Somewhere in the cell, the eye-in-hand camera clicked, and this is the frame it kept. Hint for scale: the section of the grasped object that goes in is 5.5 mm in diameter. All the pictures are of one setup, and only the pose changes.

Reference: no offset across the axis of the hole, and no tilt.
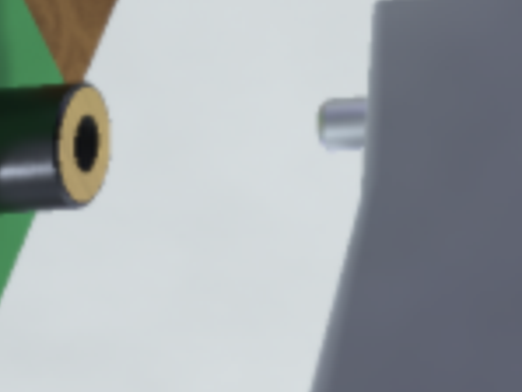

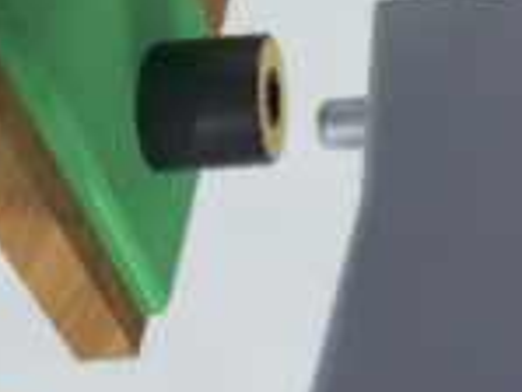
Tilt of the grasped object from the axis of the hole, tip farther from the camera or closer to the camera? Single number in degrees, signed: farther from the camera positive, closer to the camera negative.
0
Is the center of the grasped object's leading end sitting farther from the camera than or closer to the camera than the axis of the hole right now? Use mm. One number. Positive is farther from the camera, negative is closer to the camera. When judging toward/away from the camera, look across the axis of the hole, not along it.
4.8

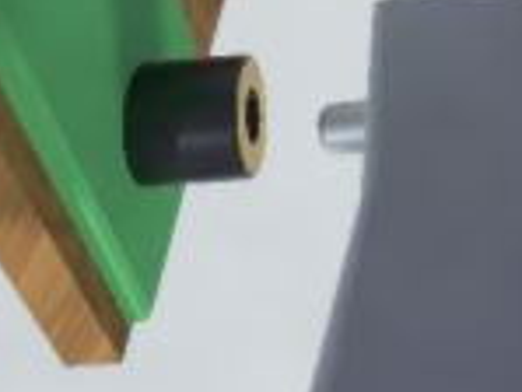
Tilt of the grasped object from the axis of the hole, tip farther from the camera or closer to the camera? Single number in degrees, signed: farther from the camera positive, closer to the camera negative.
2
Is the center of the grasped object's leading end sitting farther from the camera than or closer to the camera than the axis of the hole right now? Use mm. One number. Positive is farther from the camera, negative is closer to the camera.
-0.5

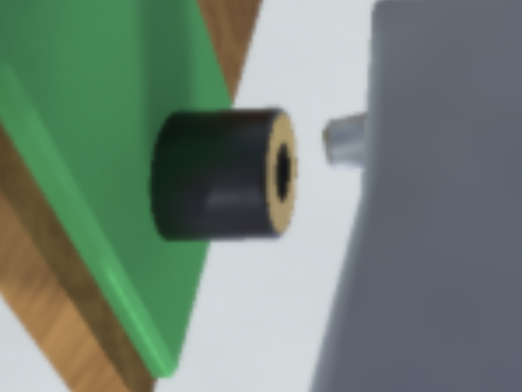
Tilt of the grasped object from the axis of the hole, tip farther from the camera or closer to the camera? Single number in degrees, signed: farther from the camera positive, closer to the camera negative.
-2

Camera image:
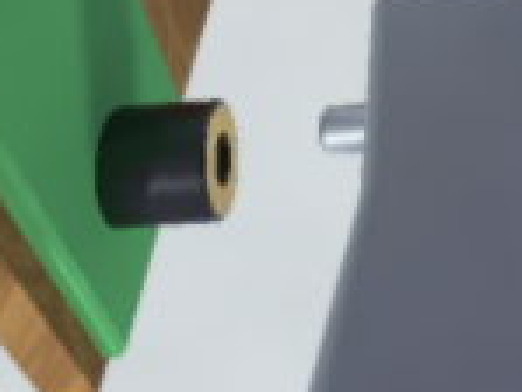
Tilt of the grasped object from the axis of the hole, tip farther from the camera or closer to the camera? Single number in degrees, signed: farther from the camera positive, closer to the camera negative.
6
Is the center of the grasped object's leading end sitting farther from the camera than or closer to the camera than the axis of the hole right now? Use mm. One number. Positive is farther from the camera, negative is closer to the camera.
-2.8
